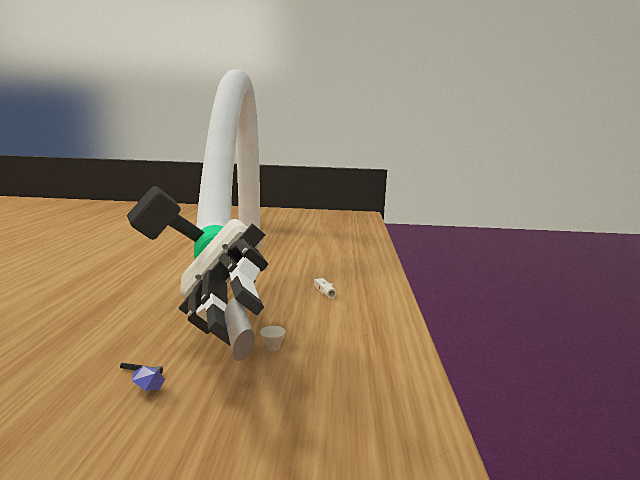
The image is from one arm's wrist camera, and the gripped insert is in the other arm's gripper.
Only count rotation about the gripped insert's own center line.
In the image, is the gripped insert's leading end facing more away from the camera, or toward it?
toward

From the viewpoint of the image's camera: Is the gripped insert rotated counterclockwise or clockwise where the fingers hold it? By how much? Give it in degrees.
19 degrees counterclockwise
